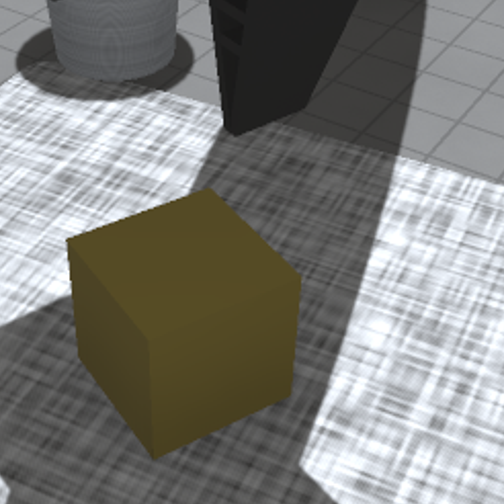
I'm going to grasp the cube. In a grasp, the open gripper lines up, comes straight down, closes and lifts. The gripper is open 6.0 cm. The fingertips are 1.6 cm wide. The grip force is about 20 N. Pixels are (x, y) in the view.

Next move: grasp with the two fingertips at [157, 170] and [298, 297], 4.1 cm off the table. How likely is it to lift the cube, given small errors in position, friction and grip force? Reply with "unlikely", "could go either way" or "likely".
could go either way
